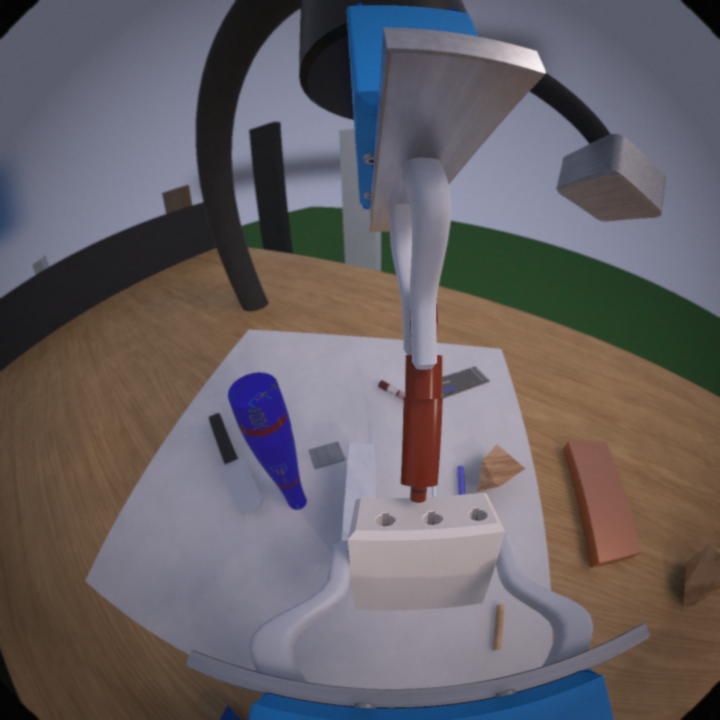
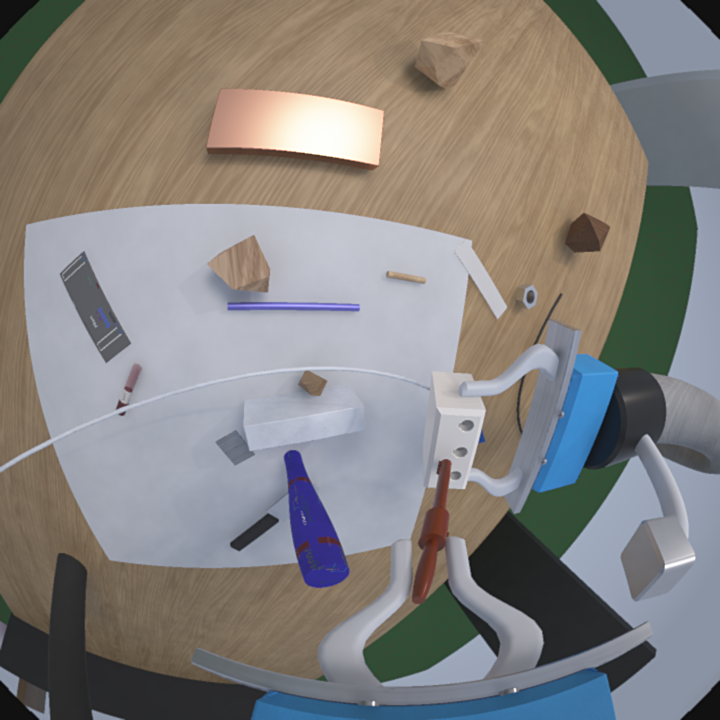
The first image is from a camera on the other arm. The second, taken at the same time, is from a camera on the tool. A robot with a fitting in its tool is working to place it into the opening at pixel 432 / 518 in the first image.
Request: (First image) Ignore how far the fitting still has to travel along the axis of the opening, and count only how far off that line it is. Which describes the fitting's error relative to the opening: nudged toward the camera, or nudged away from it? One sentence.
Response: It's nudged away from the camera.
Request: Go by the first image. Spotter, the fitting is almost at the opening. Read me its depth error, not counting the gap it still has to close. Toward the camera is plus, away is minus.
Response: -6.5 mm
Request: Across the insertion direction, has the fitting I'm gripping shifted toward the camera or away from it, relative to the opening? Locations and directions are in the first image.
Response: It has shifted away from the camera.
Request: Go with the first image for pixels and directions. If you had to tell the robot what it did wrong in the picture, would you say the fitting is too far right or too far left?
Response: I'd say it's too far left.
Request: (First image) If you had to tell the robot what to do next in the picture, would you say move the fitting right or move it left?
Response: I'd say move it right.
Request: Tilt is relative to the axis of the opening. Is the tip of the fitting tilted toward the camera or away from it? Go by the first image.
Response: toward
